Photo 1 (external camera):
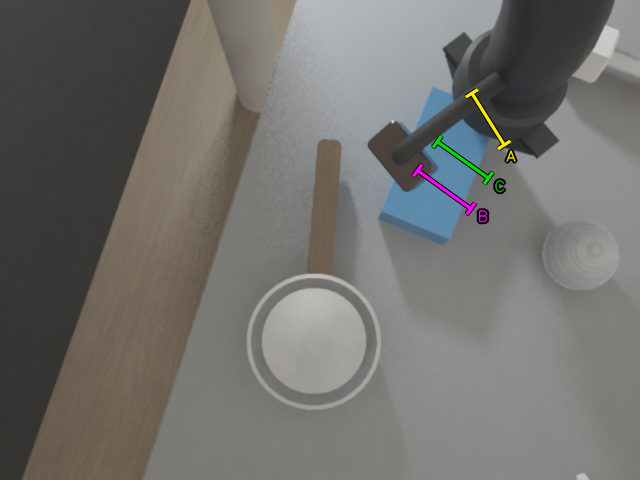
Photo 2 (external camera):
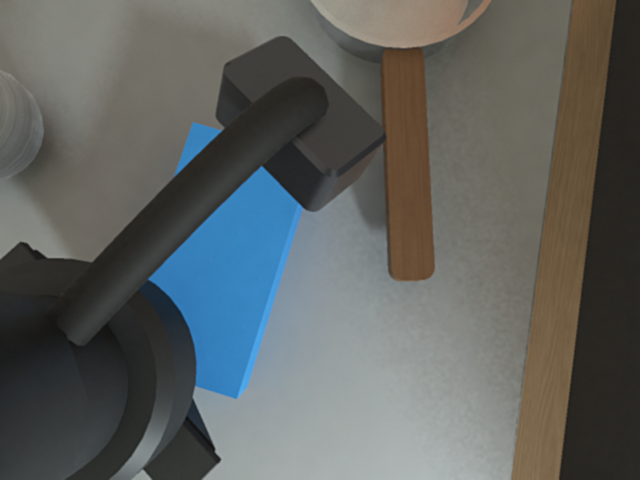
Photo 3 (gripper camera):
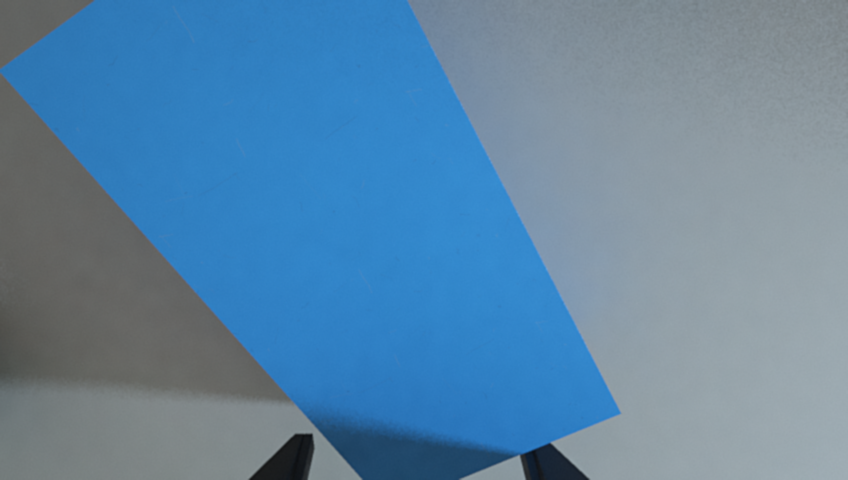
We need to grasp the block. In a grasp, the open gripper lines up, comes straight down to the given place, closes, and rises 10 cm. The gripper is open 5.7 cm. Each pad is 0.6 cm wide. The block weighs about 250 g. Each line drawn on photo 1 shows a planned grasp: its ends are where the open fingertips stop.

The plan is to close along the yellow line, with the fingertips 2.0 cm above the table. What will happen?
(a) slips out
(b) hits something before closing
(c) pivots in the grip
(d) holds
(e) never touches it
a
